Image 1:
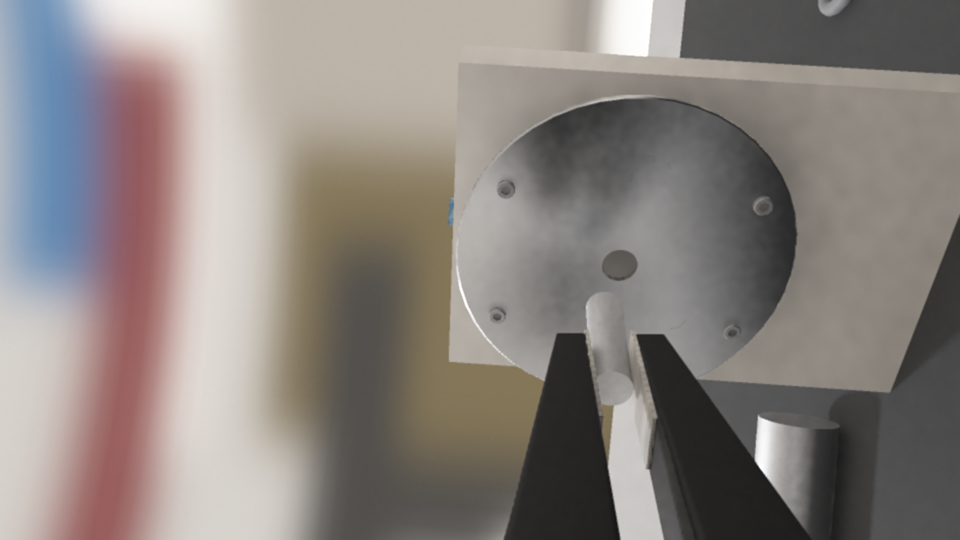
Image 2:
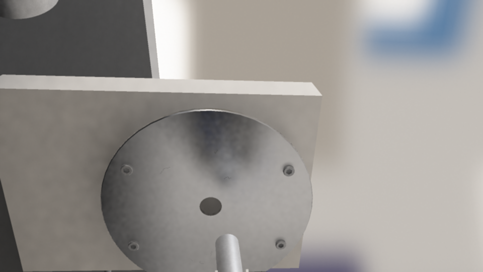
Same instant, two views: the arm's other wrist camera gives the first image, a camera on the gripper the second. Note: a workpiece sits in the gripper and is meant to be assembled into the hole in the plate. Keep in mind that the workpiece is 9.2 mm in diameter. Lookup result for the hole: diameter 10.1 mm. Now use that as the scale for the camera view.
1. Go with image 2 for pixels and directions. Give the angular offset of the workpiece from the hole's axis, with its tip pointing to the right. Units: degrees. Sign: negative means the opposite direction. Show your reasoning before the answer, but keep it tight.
Tip at (226, 243)
10 mm back along its center line: (228, 261)
If it were straight, that would be at (227, 261)
The difference has a component of 1.0 px to the right
At about 2.68 px/mm, that's 1.0 / 2.68 = 0.4 mm
Its rear end leans asin(0.4 / 10) = 2° that way, so its tip points to the left
=> -2
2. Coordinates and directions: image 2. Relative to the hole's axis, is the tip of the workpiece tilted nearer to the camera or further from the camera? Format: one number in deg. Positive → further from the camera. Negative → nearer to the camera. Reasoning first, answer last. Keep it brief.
If it were straight, the workpiece would be seen about 40° from end-on
It's seen about 40° from end-on
Its rear end leans 40 - 40 = 0°
=> 0
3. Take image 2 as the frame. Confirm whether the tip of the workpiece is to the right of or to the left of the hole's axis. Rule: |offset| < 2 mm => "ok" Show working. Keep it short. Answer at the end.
Tip at (226, 243), hole at (210, 206)
Gap along the axis ≈ 24.4 mm
Pushed straight in, it lands at (225, 207)
Its miss has a component of 14.6 px to the right
Scale that way ≈ 2.21 px/mm
Offset = 14.6 / 2.21 = 6.6 mm
=> Right
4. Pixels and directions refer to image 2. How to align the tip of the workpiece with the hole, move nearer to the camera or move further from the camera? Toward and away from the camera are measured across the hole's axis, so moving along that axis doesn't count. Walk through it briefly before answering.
Image 2: tip at (226, 243), hole at (210, 206)
Image 1: tip at (604, 307), hole at (619, 265)
Let g be the gap along the axis, d the offset away from image 2's camera, and s the offset to the right in image 2
s ≈ 6.6 mm
In image 2 it looks 14.4 mm out along the axis: 0.57 g + 0.82 d - 0.03 s = 14.4
In image 1 it looks 9.6 mm out along the axis: 0.49 g - 0.84 d - 0.25 s = 9.6
Solving: g = 24.4 mm, d = 0.8 mm
=> Nearer
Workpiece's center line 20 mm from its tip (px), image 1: (608, 352)
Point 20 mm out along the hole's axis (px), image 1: (627, 302)
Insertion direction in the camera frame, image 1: [0.05, -0.49, 0.87]
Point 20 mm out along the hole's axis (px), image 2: (210, 235)
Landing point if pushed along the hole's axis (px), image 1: (596, 262)
